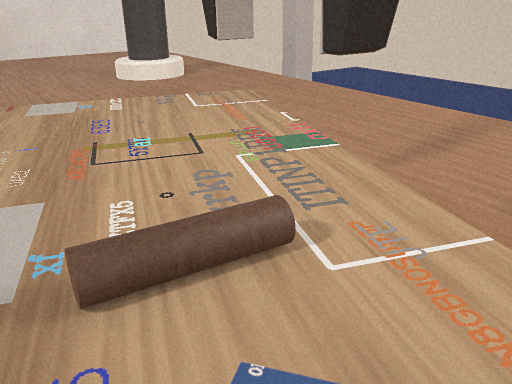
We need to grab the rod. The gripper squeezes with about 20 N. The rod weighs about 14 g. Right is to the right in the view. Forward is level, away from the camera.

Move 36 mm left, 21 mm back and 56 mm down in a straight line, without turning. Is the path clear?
Yes.
